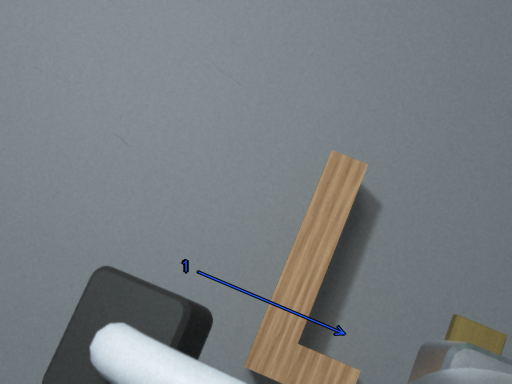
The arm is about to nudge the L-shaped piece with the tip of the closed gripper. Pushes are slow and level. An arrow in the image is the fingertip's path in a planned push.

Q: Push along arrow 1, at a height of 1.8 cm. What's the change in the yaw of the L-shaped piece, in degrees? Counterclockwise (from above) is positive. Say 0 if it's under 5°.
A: 34
